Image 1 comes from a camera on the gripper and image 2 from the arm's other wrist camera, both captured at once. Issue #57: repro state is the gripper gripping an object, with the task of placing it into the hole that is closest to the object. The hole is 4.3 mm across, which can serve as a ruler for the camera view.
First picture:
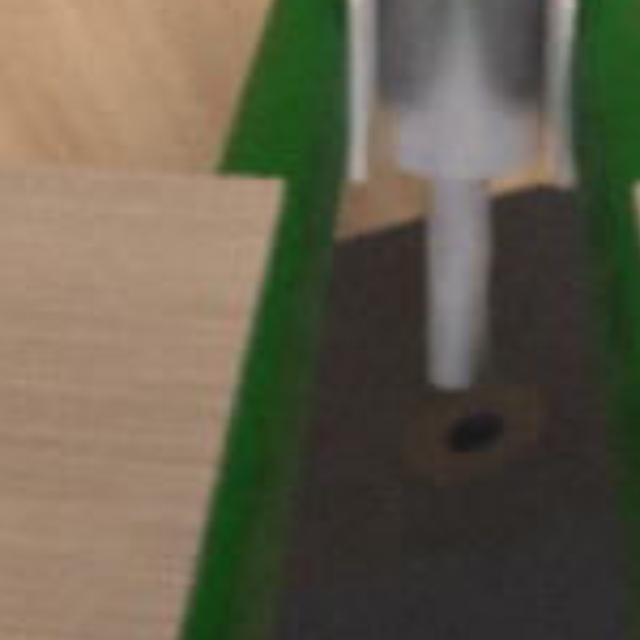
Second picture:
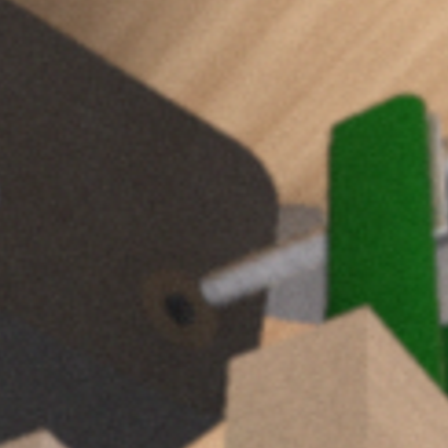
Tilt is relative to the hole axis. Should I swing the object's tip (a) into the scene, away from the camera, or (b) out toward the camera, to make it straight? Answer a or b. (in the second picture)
a
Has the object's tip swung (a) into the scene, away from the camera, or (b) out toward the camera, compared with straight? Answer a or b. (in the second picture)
b
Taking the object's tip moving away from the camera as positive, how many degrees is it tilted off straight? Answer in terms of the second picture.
-14°
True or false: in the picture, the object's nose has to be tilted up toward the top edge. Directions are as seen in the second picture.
False
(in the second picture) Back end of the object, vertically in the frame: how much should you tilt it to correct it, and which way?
15°, up
